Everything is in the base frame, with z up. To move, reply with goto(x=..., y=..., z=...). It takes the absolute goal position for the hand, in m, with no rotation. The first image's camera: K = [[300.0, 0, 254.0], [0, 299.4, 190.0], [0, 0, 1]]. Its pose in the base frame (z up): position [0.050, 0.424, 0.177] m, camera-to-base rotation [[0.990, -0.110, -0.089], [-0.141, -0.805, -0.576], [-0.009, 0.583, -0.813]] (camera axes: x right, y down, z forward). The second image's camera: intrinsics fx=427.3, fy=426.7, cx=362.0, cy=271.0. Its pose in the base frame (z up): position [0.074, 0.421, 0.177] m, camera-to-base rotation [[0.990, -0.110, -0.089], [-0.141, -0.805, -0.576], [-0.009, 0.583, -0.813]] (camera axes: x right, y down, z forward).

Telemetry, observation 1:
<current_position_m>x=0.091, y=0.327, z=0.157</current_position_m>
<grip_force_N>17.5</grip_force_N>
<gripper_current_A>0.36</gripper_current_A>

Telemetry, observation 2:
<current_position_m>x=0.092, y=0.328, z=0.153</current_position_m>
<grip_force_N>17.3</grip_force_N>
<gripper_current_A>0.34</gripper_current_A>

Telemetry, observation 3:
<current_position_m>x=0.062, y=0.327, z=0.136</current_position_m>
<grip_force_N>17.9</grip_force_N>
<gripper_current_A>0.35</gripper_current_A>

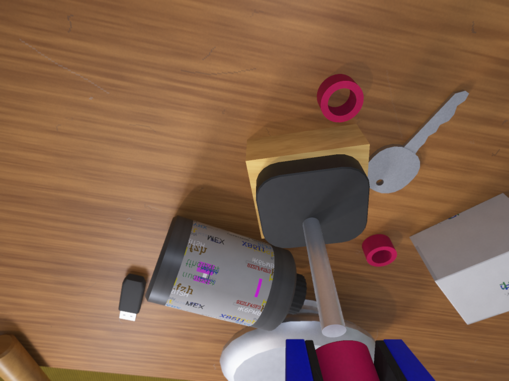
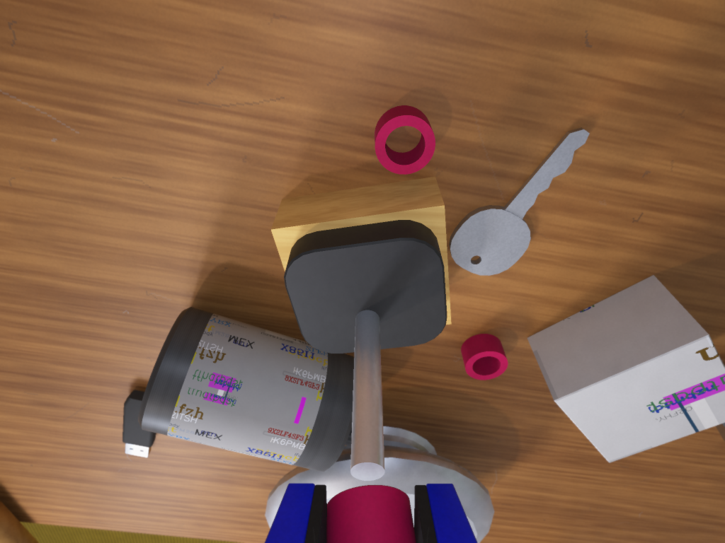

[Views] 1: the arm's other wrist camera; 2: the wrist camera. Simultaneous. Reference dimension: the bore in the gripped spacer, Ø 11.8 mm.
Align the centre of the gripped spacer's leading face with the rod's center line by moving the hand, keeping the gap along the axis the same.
goto(x=0.062, y=0.328, z=0.136)
